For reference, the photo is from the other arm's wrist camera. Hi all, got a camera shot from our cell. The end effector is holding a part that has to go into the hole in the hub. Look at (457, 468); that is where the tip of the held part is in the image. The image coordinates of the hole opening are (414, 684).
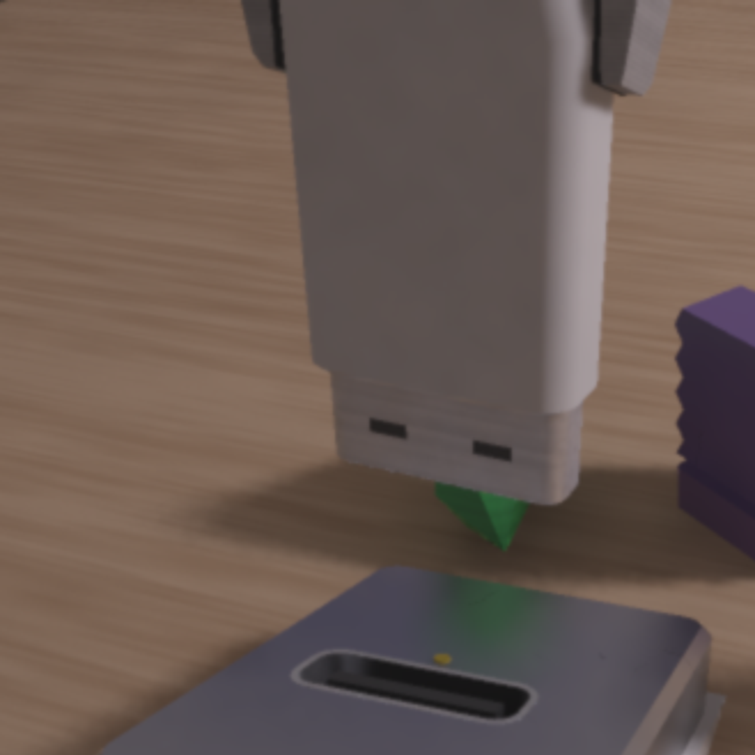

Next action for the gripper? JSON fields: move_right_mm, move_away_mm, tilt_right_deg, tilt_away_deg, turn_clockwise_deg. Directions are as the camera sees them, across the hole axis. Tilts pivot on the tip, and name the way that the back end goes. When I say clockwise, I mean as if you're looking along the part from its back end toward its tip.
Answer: {"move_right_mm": -4.7, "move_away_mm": -0.8, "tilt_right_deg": 1, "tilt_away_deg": 11, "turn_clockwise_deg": 0}
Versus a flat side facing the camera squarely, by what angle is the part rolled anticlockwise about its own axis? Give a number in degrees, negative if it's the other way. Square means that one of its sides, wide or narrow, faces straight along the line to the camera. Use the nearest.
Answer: -26
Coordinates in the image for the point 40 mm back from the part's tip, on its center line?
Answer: (450, 67)
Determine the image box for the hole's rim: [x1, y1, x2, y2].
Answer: [288, 649, 537, 724]
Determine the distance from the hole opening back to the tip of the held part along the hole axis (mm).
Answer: 26 mm
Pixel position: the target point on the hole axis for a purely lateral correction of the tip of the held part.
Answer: (412, 469)
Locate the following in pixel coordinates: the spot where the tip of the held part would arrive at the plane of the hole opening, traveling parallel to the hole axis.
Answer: (455, 680)
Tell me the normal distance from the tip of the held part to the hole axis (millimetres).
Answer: 5 mm
